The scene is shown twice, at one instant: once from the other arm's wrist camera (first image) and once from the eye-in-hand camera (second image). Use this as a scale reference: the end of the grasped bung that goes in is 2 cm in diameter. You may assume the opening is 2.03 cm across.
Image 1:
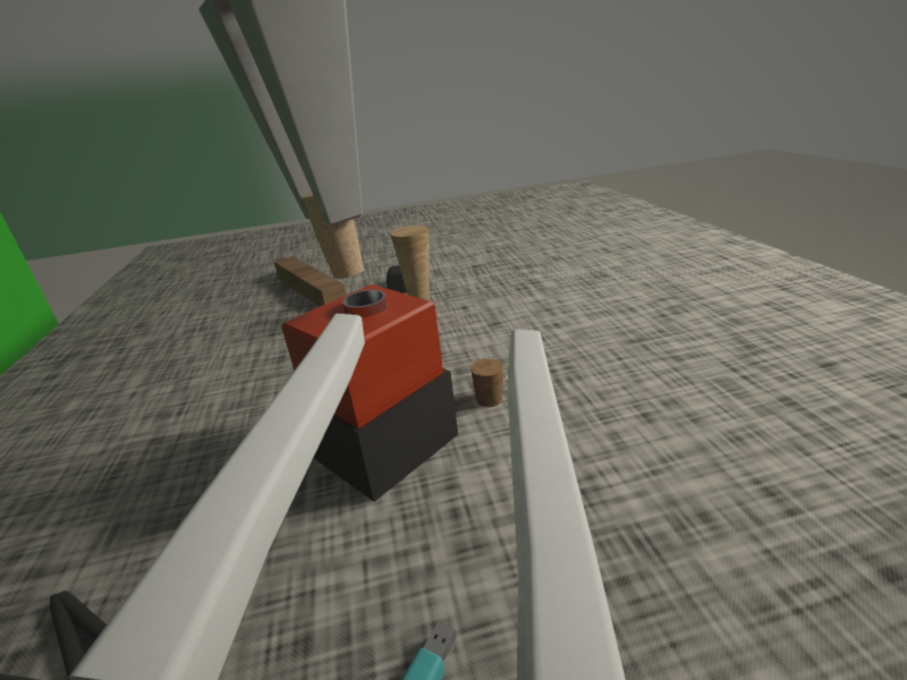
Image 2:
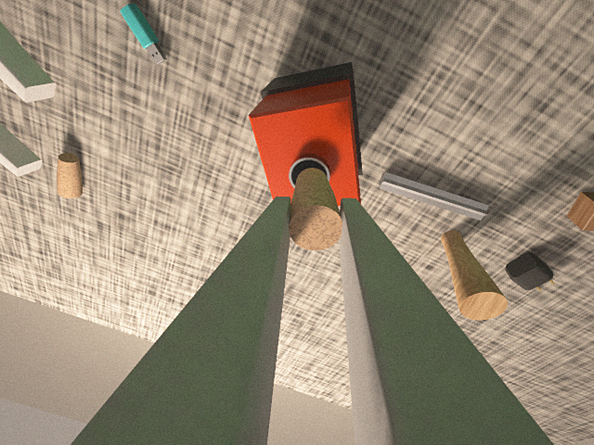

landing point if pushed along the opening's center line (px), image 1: (354, 299)
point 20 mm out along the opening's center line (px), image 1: (356, 262)
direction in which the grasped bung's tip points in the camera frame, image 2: [0.01, -0.54, 0.84]

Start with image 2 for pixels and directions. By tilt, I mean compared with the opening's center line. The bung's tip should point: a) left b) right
b

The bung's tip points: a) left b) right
a

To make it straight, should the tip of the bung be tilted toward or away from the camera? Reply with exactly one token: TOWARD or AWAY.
TOWARD

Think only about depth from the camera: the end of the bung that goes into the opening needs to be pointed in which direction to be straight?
Toward the camera

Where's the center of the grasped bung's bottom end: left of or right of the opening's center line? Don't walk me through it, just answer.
right
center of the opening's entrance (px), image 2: (309, 176)
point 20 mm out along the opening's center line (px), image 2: (305, 194)
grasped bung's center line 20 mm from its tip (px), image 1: (337, 236)

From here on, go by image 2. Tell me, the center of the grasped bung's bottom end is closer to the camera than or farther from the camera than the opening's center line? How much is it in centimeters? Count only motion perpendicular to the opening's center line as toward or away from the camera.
closer, 0.48 cm

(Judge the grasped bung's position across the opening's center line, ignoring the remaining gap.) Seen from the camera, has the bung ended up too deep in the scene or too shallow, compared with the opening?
Too shallow
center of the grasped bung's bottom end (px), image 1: (348, 273)
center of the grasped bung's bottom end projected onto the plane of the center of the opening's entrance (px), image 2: (314, 169)
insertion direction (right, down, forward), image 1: [0.10, 0.88, 0.46]
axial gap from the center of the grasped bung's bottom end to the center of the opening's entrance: 1.49 cm
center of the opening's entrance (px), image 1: (364, 298)
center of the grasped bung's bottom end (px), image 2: (311, 182)
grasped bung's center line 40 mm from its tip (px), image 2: (315, 226)

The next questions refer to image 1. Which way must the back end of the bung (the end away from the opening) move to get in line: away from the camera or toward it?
Toward it

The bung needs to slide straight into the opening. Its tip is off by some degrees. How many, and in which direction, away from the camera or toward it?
5 degrees, toward the camera.
